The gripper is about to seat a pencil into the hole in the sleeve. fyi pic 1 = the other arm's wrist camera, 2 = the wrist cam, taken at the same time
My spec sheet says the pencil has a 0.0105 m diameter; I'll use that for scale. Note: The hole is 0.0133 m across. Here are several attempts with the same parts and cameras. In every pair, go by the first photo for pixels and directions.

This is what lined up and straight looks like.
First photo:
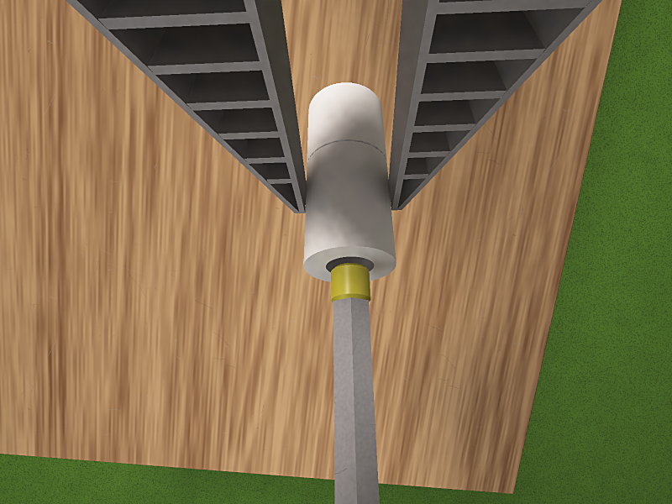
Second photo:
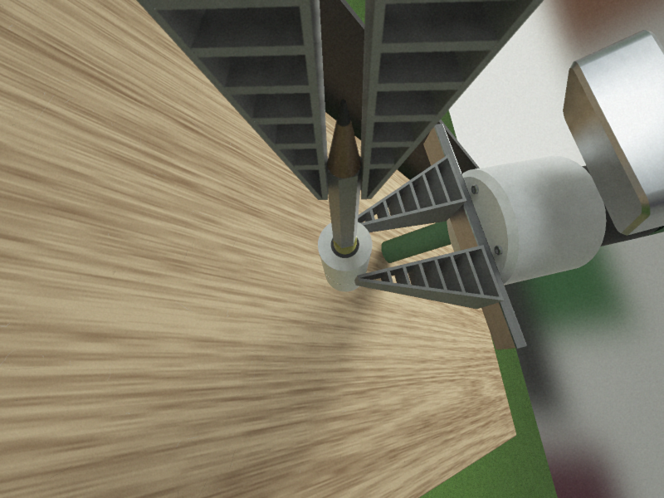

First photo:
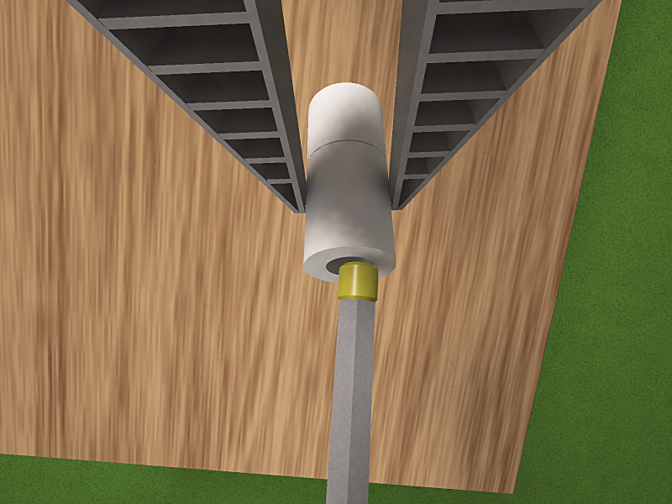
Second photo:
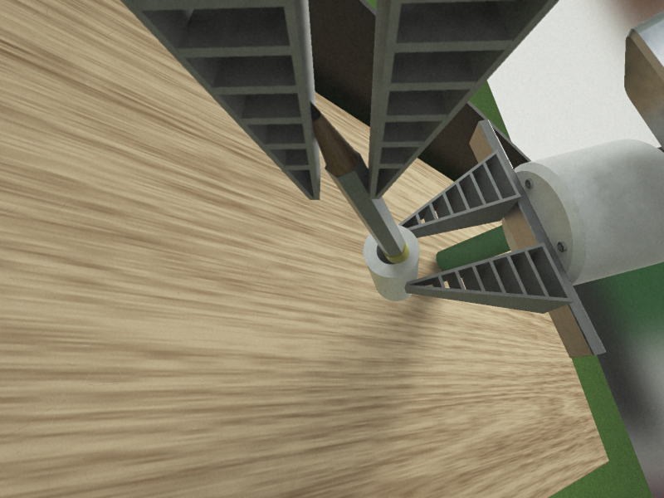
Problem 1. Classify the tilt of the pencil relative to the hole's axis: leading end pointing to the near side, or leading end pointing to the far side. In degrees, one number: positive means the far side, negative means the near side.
-9

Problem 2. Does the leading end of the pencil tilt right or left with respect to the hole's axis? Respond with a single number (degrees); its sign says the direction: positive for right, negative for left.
5

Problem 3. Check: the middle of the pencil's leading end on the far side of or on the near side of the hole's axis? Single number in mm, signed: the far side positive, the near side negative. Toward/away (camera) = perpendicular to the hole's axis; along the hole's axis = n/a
-2.4

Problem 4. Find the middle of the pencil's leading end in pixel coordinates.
x=359, y=266

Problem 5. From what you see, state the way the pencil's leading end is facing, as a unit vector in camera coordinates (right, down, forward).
[0.07, -0.95, 0.30]
